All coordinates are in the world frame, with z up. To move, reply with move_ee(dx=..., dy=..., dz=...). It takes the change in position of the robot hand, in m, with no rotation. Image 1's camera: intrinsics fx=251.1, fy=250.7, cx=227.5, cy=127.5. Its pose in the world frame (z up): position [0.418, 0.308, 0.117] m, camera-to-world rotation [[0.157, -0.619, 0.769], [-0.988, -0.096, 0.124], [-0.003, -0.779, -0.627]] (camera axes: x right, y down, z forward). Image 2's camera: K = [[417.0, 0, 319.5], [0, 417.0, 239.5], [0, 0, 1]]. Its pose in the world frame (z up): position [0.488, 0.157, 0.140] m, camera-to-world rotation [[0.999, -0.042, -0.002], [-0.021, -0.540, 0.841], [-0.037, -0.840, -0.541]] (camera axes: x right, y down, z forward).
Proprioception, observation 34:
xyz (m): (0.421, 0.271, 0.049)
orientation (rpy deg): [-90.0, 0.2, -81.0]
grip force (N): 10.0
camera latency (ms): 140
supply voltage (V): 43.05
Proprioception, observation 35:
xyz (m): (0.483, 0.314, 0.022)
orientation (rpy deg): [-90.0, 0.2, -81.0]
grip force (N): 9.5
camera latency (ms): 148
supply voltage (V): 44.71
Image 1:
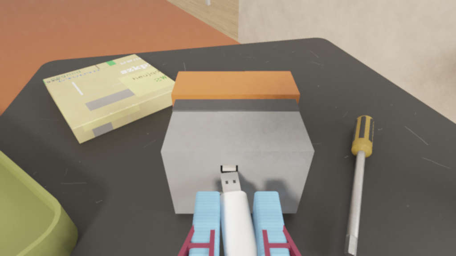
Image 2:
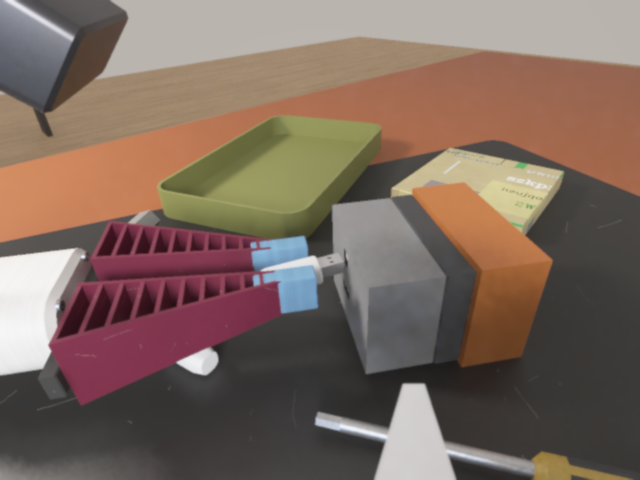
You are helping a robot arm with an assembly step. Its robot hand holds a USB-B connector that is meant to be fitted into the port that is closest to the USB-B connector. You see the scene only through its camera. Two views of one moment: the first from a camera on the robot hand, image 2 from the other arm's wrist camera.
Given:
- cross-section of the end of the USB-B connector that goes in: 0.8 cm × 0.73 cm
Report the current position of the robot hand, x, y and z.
(0.483, 0.314, 0.022)
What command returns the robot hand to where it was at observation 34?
move_ee(dx=-0.062, dy=-0.043, dz=0.027)
